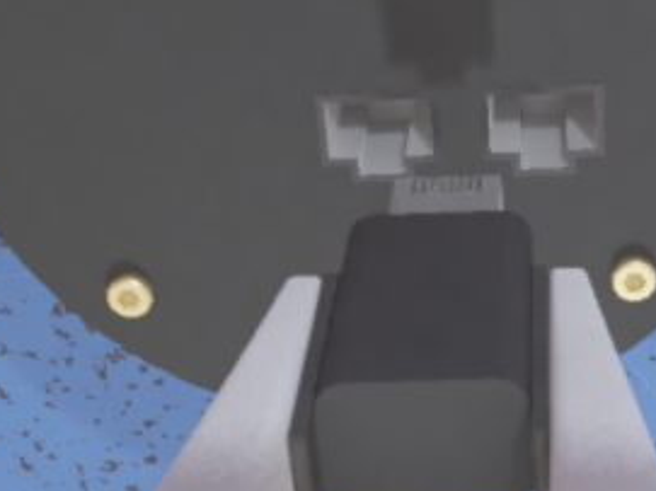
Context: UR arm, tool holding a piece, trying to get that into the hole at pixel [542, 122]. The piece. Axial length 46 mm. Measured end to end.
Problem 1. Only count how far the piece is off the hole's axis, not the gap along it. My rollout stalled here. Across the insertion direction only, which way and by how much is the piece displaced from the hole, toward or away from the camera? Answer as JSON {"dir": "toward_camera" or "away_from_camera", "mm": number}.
{"dir": "away_from_camera", "mm": 5}
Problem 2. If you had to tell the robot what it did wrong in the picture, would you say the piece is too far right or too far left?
I'd say it's too far left.
